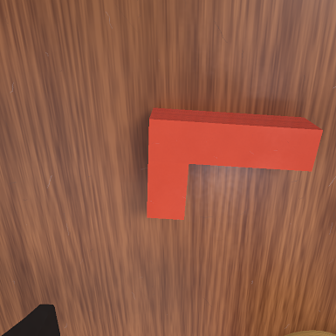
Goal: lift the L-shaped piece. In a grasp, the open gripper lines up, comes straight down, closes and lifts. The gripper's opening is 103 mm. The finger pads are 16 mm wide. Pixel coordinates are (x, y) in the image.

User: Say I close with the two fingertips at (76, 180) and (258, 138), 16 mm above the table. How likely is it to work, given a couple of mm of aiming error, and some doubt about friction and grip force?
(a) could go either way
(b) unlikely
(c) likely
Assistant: b
